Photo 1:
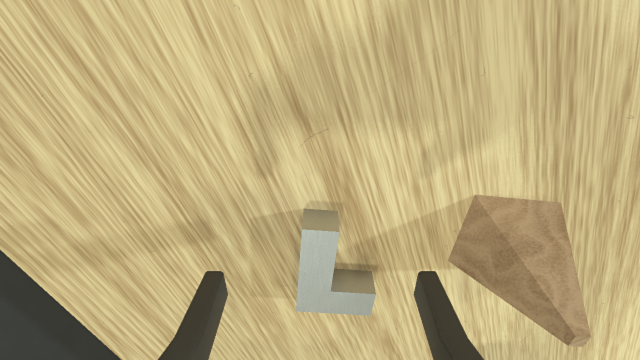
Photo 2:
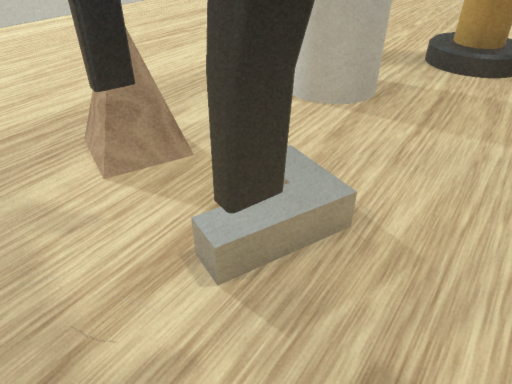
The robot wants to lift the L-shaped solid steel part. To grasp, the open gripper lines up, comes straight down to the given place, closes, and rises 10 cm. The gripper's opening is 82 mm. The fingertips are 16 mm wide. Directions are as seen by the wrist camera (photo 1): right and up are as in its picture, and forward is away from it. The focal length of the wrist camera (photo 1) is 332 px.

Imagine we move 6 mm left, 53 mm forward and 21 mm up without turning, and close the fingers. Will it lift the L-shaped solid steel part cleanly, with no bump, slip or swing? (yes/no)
yes

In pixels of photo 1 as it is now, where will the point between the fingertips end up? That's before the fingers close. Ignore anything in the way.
(310, 220)
